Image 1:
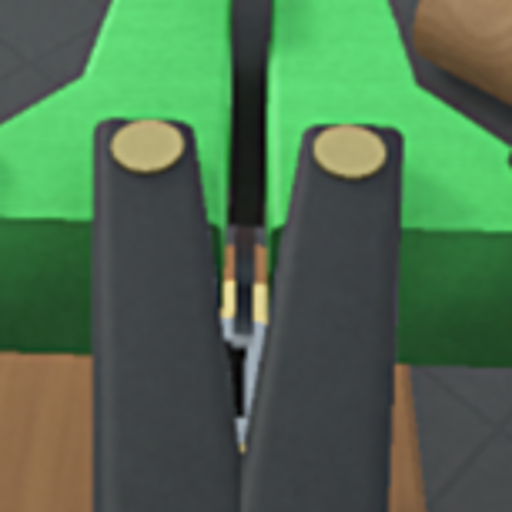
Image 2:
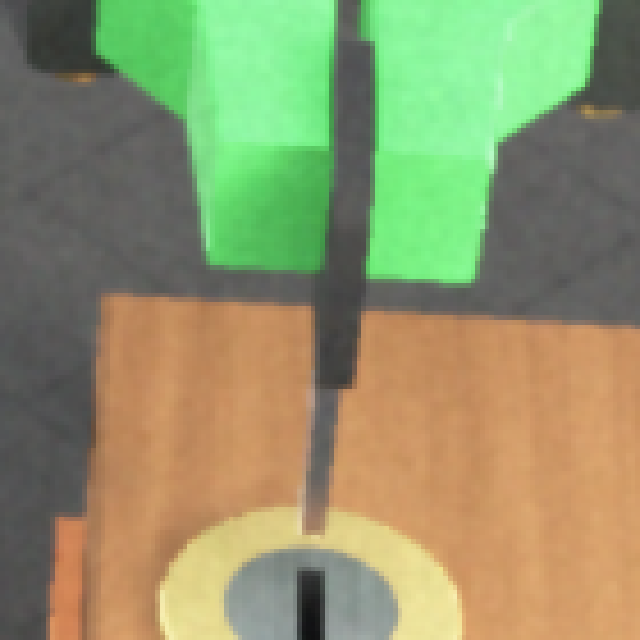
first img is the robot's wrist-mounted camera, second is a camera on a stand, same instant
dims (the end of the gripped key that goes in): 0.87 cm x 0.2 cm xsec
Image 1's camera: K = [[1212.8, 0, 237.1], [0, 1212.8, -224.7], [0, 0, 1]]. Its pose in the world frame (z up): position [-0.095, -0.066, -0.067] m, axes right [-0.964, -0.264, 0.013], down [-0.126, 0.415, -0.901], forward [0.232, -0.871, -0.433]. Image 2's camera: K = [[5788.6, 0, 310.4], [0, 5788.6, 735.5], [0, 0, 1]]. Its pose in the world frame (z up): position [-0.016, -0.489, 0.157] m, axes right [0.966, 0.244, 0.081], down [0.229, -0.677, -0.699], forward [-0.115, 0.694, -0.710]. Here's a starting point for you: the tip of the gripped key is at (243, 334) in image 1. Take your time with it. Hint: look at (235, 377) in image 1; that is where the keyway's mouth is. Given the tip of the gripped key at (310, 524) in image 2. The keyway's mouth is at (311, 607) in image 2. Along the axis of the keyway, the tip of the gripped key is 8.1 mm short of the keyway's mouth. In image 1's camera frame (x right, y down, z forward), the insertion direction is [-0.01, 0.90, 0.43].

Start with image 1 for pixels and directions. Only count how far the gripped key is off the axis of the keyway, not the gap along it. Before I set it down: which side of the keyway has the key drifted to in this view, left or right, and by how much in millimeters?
Right, 0.7 millimeters

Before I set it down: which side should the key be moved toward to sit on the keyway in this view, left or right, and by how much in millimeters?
Left, 0.7 millimeters

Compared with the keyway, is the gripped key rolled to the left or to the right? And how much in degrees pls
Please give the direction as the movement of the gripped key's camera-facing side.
0°

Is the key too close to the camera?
Yes.

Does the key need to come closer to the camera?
No.

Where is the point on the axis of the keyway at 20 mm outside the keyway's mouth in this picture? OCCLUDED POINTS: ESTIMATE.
(237, 234)

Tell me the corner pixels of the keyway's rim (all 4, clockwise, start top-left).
(225, 339), (247, 340), (245, 418), (222, 417)

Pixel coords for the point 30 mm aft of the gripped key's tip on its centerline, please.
(249, 94)

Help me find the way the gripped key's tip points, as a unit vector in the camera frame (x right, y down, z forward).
[-0.02, 0.90, 0.43]

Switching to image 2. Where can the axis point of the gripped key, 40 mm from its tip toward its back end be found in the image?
(350, 152)

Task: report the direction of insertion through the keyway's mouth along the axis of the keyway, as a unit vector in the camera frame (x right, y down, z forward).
[-0.08, 0.70, 0.71]

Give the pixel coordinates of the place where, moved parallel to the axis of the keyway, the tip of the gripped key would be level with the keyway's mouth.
(302, 595)

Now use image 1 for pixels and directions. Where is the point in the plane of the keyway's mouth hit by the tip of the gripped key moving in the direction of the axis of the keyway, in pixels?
(242, 390)

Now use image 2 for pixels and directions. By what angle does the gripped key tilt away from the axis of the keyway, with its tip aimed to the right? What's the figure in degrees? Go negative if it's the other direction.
0
